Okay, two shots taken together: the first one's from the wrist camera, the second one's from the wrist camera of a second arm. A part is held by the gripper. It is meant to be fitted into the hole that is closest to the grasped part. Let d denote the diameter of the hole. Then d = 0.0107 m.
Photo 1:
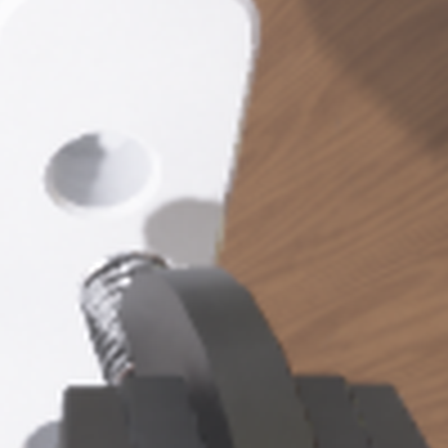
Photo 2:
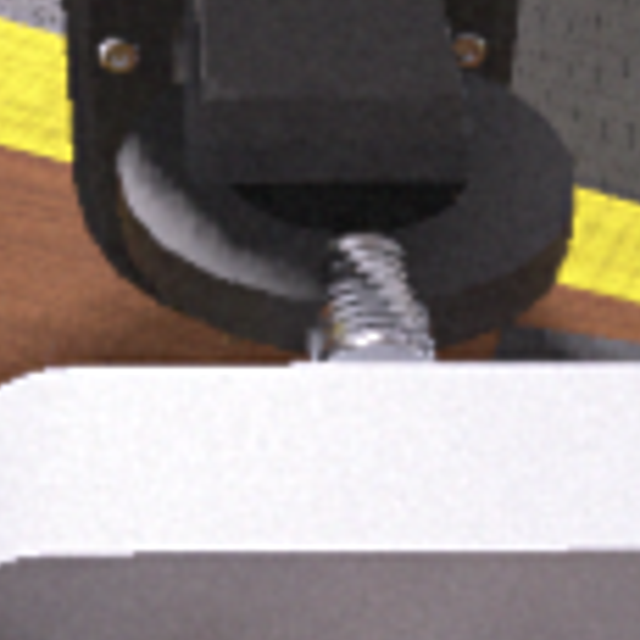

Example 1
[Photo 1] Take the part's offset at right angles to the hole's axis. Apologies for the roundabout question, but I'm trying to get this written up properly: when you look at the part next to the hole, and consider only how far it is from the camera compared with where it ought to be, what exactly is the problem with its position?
It's too far from the camera
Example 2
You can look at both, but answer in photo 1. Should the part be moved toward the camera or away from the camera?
toward the camera
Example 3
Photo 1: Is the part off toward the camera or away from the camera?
away from the camera
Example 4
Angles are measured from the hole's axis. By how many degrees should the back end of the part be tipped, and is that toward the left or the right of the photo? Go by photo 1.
5.1°, toward the left.
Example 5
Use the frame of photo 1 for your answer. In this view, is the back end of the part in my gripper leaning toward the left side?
No
